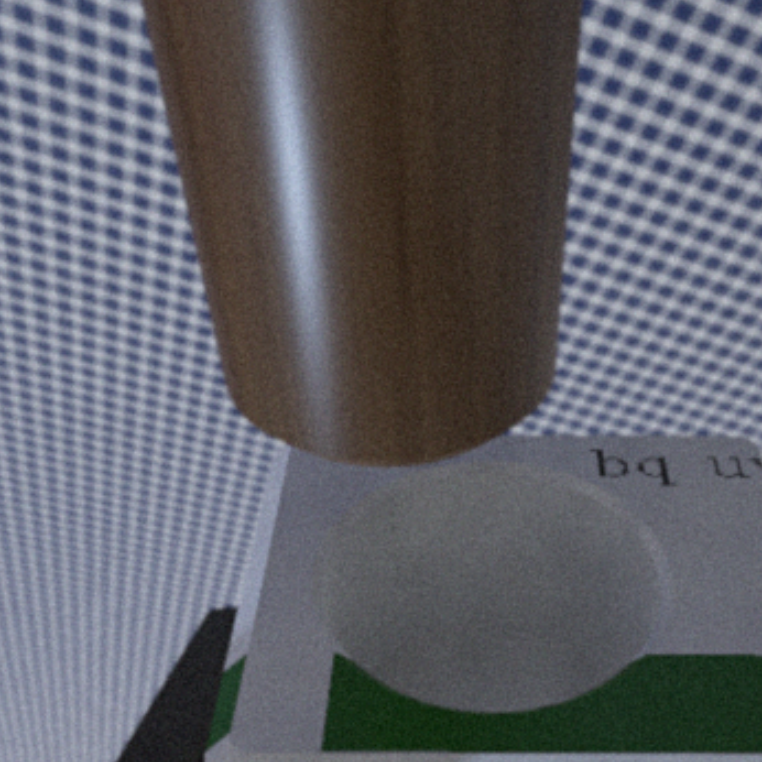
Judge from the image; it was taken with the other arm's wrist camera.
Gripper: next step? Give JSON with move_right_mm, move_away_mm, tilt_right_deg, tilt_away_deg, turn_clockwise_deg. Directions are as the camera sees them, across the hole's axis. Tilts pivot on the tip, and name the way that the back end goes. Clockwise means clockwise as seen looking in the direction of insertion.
{"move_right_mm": 7.0, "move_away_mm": -0.2, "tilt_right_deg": 0, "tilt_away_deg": 0, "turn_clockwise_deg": 0}
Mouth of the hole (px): x=491, y=572
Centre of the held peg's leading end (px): x=393, y=385
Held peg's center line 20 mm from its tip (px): x=370, y=59
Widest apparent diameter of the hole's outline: 341 px
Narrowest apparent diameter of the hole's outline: 237 px
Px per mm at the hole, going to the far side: 8.4
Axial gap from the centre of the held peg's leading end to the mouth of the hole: 18 mm
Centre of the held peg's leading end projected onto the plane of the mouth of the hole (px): x=406, y=572
